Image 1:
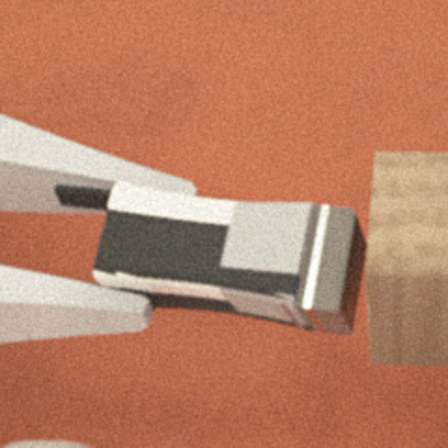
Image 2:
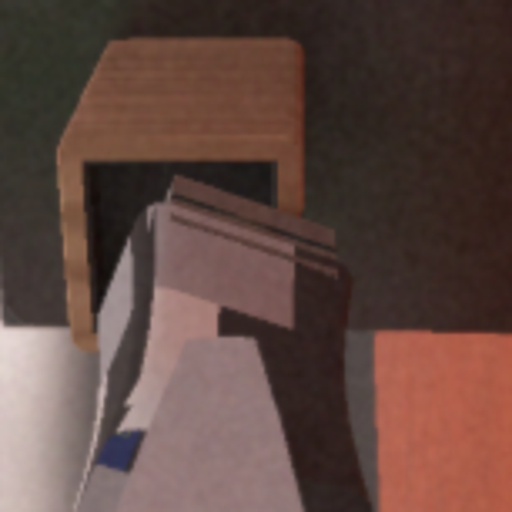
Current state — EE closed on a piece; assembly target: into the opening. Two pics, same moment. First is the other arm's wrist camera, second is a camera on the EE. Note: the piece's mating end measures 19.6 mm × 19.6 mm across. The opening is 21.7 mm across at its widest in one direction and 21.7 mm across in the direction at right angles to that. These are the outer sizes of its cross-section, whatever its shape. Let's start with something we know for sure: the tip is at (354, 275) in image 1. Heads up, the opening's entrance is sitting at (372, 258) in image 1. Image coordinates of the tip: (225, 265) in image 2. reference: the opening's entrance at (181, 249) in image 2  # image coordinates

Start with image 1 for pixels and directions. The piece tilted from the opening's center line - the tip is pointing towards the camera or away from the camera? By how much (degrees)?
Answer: 6° towards

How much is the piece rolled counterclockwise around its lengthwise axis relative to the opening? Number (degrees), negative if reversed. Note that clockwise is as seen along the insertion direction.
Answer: -22

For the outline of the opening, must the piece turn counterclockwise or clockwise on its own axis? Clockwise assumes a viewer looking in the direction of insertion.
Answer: counterclockwise

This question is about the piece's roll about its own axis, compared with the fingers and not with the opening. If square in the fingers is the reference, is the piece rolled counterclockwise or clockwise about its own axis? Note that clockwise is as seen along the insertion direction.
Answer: clockwise

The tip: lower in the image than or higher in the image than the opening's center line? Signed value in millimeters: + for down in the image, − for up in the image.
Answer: 3.2

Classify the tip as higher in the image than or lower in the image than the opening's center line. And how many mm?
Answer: 3.2 mm lower

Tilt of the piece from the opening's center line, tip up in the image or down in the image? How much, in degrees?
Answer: 5° down

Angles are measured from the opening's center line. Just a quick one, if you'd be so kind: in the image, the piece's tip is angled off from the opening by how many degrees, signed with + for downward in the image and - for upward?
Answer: +5°

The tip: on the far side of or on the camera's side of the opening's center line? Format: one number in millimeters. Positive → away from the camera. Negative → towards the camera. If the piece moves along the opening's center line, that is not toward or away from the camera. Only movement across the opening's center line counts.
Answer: 4.5

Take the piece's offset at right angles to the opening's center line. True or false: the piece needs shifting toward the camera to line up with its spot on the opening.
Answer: True
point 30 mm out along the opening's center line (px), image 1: (213, 253)
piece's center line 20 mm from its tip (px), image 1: (254, 262)
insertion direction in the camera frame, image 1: [1.00, 0.03, -0.09]
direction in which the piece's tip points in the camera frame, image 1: [0.97, 0.12, -0.20]
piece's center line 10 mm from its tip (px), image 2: (223, 312)
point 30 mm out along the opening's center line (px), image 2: (158, 371)
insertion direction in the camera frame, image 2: [0.02, -0.57, 0.82]
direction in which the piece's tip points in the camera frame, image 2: [0.00, -0.68, 0.74]
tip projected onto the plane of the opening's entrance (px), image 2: (227, 252)
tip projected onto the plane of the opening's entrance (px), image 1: (373, 275)
